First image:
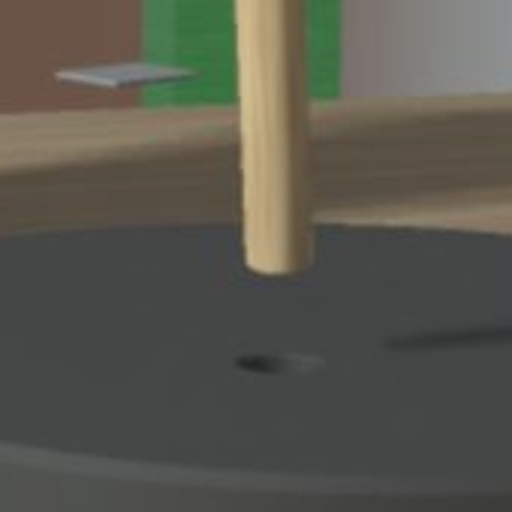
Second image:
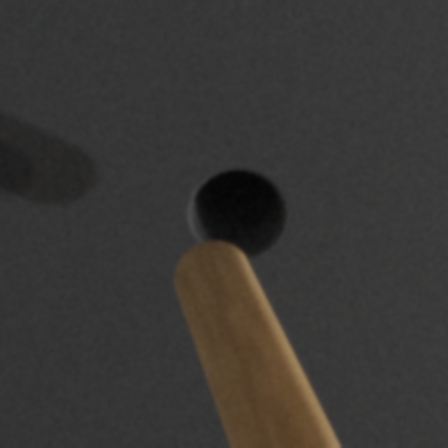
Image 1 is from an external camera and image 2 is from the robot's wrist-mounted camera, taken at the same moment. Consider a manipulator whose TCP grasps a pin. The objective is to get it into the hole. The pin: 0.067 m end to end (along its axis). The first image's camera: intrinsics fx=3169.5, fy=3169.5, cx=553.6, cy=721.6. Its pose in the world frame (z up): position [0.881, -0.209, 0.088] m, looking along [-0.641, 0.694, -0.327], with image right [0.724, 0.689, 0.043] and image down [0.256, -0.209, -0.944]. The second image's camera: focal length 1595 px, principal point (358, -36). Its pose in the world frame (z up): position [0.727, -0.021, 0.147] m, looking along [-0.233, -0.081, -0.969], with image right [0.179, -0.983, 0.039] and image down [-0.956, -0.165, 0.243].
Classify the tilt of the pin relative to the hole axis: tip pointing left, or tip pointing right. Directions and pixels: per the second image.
Left
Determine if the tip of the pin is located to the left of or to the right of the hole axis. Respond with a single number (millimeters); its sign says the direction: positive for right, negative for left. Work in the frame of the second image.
-1
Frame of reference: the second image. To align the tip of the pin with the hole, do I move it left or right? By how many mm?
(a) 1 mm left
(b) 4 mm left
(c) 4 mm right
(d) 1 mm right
d
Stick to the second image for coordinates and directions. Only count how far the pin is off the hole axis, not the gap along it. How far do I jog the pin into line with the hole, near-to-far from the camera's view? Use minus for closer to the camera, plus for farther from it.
-2 mm
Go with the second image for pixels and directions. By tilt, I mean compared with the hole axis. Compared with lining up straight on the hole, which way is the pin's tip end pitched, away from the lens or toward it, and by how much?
Away from the lens, 7°
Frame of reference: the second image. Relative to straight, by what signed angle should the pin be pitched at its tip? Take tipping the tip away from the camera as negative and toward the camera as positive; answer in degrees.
+7°
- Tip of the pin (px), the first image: (280, 260)
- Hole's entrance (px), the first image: (280, 363)
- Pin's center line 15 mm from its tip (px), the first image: (274, 97)
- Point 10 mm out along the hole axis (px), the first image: (282, 251)
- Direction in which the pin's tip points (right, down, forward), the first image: [-0.01, 0.85, 0.52]
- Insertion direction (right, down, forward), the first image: [-0.04, 0.94, 0.33]
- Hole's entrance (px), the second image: (237, 213)
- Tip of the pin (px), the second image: (212, 277)
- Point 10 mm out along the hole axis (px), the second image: (232, 265)
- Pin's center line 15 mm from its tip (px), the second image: (243, 351)
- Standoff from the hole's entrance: 9 mm
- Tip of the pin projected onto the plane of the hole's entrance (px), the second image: (217, 231)
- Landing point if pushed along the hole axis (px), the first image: (278, 357)
